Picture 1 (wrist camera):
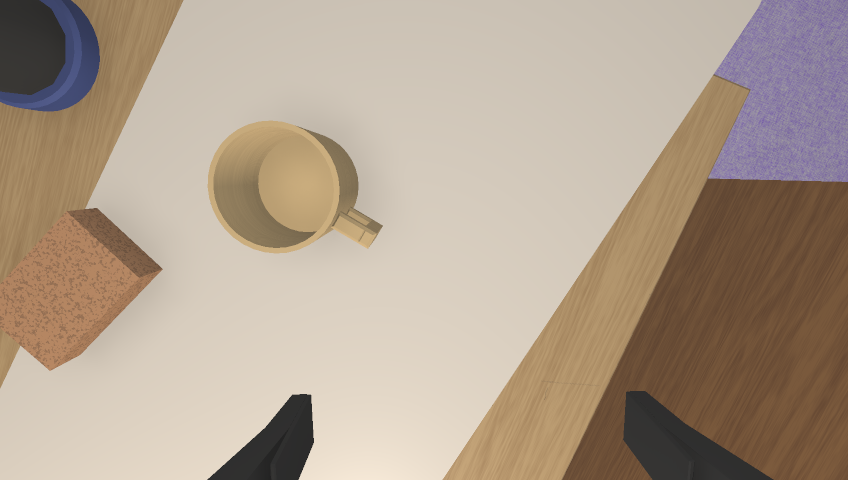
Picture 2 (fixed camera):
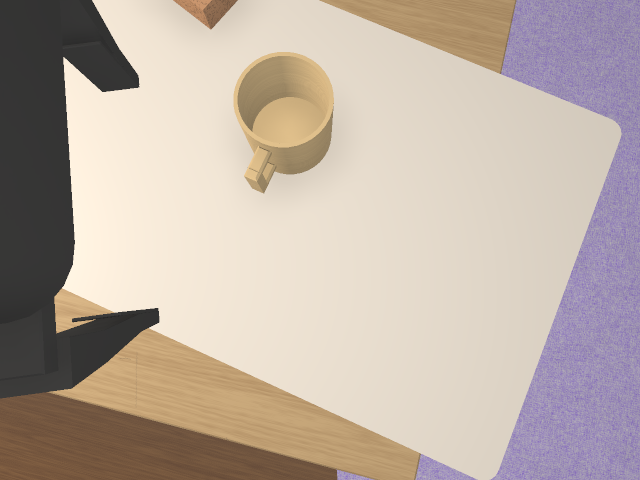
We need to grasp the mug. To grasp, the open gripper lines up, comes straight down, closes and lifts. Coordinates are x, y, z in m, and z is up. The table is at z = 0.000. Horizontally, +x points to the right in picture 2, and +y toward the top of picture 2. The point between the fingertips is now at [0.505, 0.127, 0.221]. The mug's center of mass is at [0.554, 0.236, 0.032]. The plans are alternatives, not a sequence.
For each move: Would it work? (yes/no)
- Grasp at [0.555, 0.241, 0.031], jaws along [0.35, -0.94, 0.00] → yes
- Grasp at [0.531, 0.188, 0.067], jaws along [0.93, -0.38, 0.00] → no
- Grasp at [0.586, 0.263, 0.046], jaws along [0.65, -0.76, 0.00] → no
